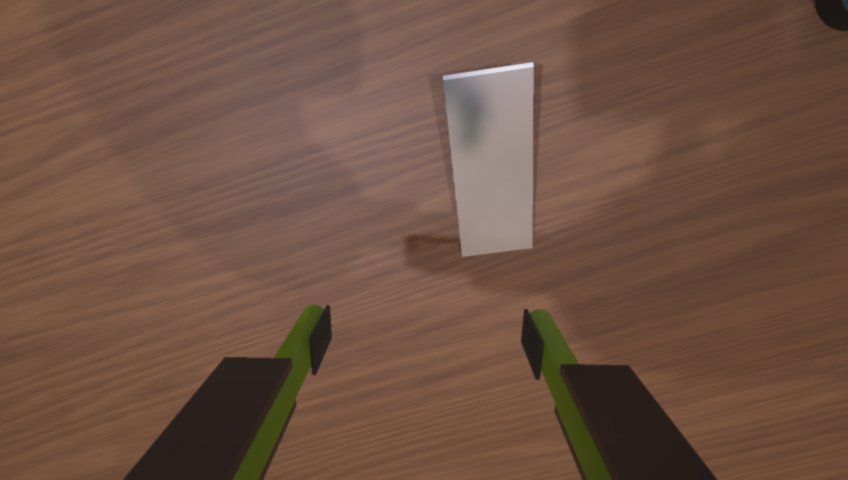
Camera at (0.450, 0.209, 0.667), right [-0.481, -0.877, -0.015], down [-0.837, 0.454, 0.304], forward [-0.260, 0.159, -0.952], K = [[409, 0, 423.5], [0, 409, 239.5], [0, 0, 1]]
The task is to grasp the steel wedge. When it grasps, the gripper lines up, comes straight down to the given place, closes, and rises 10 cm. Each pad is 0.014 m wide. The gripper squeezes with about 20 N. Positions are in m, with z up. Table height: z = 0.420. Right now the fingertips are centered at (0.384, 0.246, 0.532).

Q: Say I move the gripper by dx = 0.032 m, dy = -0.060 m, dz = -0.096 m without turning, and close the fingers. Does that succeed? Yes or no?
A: Yes

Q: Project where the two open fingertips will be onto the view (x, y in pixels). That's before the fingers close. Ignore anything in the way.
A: (430, 144) and (559, 146)
